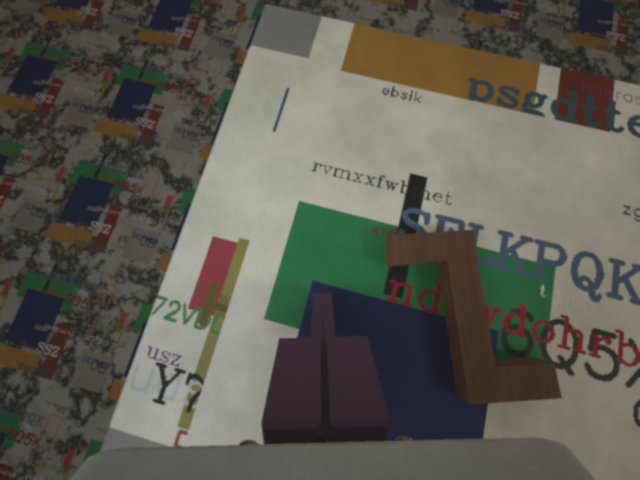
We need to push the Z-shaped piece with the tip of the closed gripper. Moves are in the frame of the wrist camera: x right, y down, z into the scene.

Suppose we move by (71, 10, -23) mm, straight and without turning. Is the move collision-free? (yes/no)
yes

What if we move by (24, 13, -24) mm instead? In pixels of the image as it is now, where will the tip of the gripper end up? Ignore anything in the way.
(380, 360)

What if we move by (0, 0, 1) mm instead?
(322, 313)
